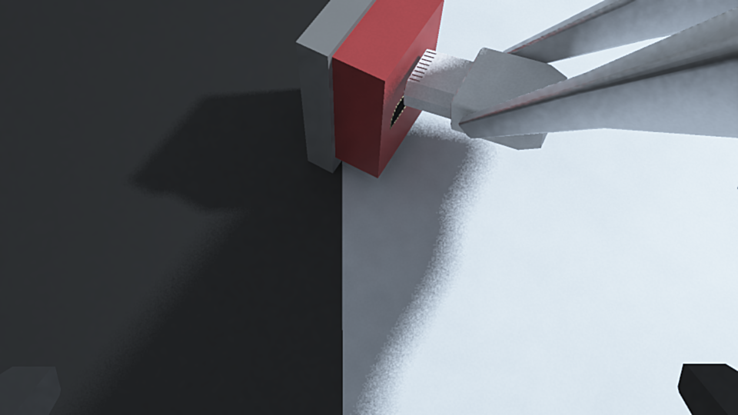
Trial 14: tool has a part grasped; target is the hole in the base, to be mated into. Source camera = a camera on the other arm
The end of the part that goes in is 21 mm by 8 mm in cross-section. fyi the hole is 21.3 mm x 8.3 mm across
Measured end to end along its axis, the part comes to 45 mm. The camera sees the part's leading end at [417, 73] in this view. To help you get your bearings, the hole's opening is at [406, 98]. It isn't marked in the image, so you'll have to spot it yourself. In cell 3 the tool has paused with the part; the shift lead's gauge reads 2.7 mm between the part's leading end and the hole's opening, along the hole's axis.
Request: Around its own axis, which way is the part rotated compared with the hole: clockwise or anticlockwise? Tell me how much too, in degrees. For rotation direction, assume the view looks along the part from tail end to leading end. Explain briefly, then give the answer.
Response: Across its leading end, its midline runs from [403, 96] to [430, 51]
Matched to the hole, that would run from [403, 96] to [430, 51]
So it's rolled about 0°
So: 0°
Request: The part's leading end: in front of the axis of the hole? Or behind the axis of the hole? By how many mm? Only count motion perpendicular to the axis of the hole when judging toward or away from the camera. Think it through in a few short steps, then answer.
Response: Leading end at [417, 73], hole at [406, 98]
Gap along the axis ≈ 2.7 mm
Pushed straight in, it lands at [409, 70]
Its miss has a component of 8.5 px toward the viewer
Scale that way ≈ 0.73 px/mm
Offset = 8.5 / 0.73 = 11.6 mm
So: 11.6 mm in front
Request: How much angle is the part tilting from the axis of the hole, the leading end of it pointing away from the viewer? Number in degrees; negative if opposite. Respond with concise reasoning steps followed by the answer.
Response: If it were straight, the part would be seen about 76° from end-on
It's seen about 71° from end-on
Its tail end leans 76 - 71 = 5° toward the viewer, so its leading end points away from the viewer
So: 5
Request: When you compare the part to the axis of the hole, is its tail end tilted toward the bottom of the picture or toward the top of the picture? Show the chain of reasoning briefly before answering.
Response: Leading end at [417, 73]
20 mm back along its center line: [475, 90]
If it were straight, that would be at [473, 98]
The difference has a component of 8.5 px toward the top of the picture
At about 3.29 px/mm, that's 8.5 / 3.29 = 2.6 mm
Its tail end leans asin(2.6 / 20) = 7° that way, so its leading end points toward the bottom of the picture
So: up
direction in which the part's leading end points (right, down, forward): [-0.89, -0.33, 0.33]
